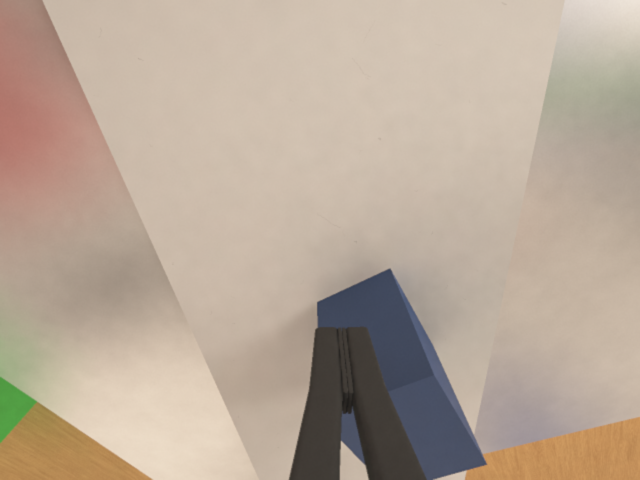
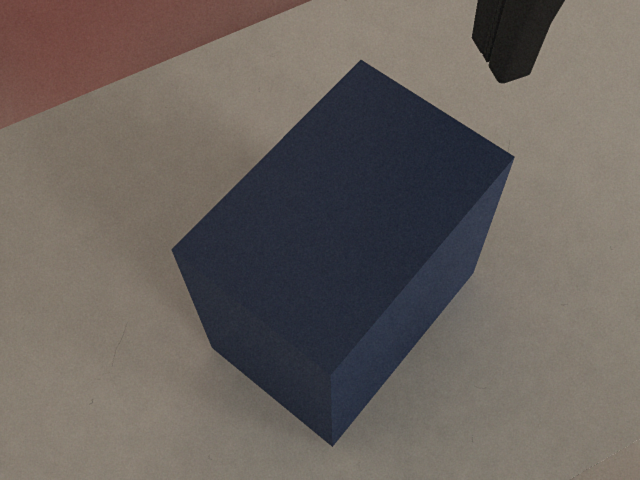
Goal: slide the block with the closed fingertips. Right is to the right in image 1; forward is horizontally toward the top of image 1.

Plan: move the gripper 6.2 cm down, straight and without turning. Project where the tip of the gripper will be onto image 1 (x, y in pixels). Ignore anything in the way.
(333, 262)

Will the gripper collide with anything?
No
